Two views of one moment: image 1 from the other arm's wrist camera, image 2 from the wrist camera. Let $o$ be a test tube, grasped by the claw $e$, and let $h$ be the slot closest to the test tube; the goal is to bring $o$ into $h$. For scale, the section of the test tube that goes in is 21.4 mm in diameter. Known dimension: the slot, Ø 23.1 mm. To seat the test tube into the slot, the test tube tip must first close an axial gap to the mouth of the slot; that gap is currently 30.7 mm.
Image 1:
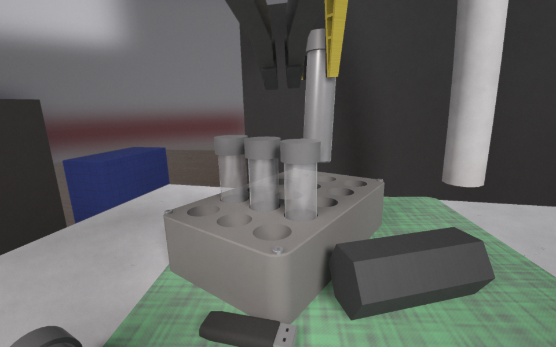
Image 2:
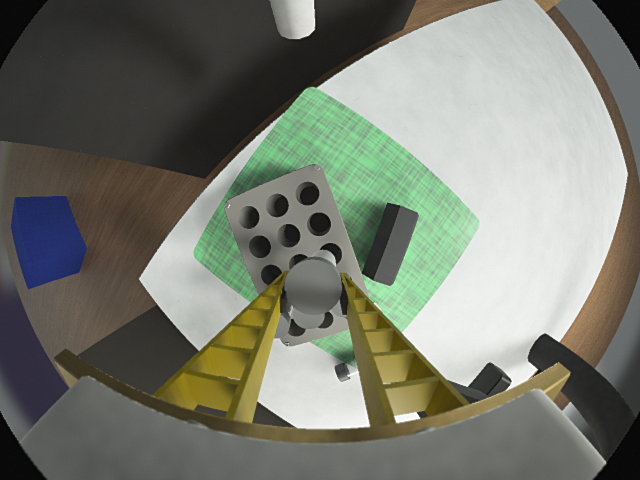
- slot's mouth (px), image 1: [322, 201]
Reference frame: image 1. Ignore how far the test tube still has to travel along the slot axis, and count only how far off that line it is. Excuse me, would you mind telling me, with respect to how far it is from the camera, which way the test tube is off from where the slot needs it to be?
Too far from the camera
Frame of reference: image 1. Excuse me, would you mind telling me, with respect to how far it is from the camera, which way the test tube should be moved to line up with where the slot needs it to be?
Nearer the camera
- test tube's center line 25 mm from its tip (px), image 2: [321, 266]
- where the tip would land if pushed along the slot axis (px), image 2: [323, 255]
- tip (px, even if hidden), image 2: [322, 262]
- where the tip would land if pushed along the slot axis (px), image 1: [316, 199]
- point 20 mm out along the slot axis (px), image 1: [323, 176]
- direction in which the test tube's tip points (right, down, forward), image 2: [0.06, -0.03, 1.00]
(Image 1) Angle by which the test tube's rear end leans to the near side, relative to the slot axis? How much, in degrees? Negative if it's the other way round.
-6
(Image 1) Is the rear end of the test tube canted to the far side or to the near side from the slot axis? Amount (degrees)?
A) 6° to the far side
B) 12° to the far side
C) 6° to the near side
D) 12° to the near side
A
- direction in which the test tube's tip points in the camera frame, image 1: [-0.04, 0.99, 0.14]
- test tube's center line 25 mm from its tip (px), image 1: [318, 128]
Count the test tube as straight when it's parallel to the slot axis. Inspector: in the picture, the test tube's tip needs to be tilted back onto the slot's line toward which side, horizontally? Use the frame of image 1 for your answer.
Right
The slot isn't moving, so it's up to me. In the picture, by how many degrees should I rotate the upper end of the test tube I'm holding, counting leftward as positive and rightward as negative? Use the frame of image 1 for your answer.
3°
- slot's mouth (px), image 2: [330, 254]
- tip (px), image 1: [316, 161]
